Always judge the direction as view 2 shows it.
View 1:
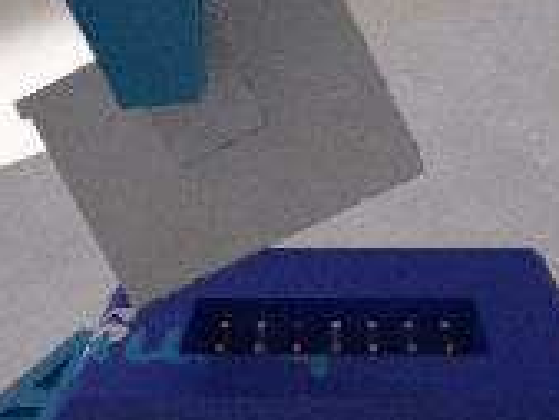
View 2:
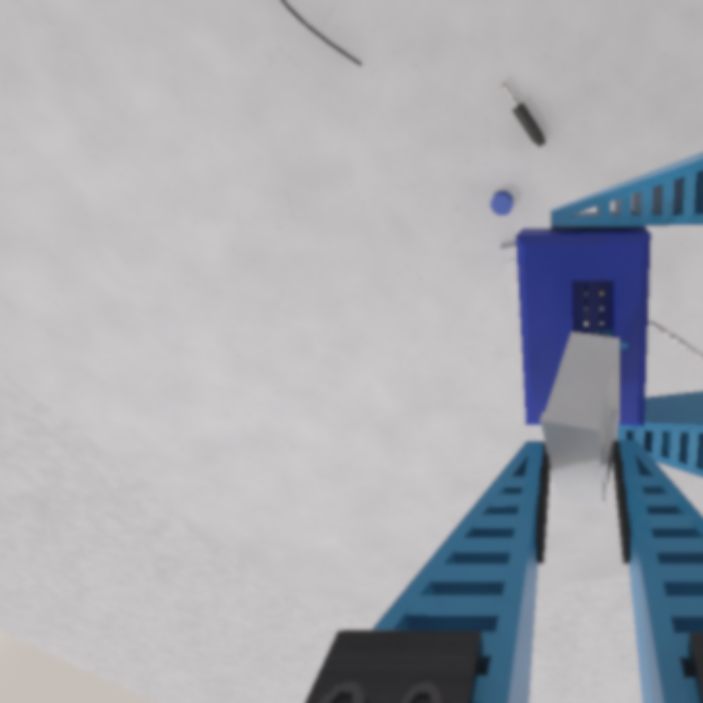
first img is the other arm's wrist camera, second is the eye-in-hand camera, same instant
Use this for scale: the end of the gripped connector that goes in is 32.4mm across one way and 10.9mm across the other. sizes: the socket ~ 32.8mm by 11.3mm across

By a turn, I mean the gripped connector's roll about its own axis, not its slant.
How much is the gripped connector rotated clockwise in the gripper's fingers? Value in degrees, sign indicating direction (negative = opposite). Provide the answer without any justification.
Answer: -3
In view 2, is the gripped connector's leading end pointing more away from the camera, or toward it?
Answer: away
